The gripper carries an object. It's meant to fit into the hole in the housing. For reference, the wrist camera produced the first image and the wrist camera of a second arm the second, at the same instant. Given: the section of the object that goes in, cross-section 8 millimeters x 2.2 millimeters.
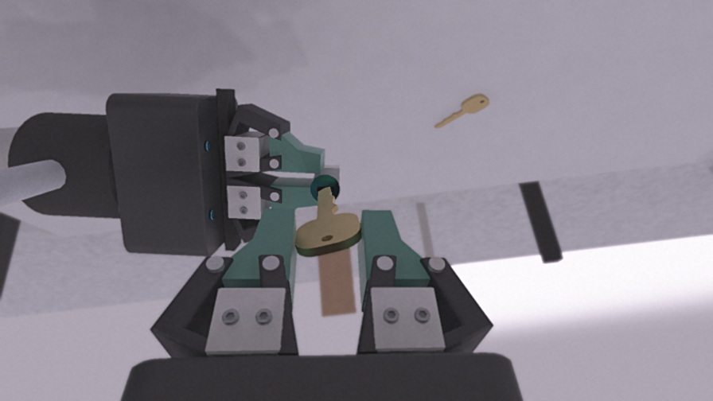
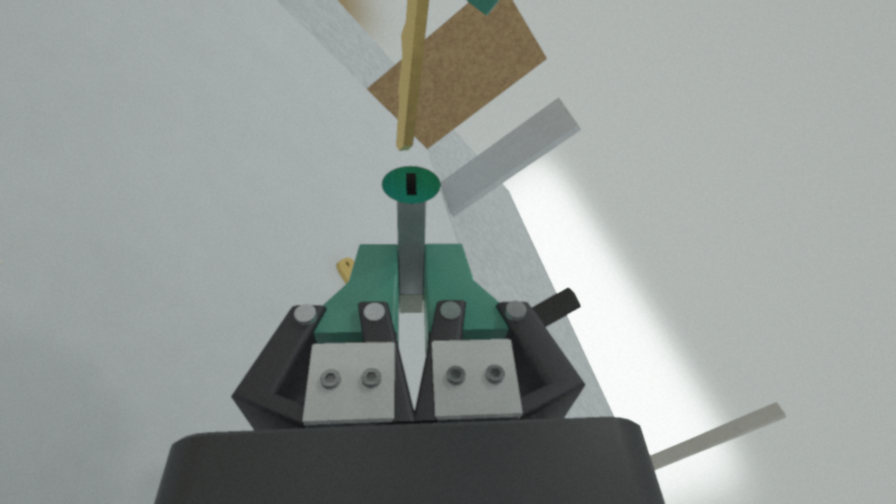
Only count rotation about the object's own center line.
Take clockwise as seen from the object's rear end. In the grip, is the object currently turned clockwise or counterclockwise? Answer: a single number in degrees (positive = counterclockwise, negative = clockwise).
15

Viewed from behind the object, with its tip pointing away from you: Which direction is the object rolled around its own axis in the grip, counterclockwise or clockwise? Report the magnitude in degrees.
counterclockwise, 15 degrees

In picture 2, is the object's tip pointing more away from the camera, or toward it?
away
